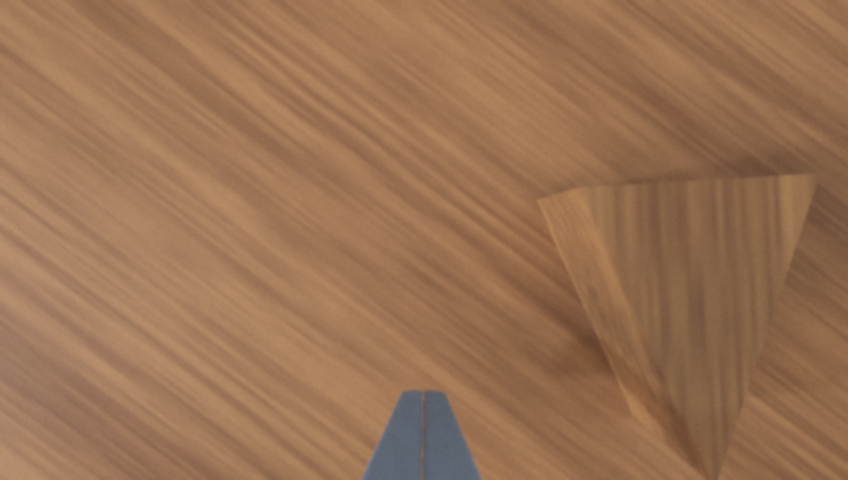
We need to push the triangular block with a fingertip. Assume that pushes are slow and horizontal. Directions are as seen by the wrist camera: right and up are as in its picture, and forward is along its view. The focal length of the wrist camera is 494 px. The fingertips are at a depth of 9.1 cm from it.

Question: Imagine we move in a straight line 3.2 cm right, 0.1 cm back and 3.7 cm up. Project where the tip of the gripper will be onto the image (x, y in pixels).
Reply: [594, 204]

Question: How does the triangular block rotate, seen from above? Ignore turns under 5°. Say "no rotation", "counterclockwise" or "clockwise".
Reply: clockwise

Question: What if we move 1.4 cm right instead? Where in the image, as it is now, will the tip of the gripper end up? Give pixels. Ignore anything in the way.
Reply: [499, 405]
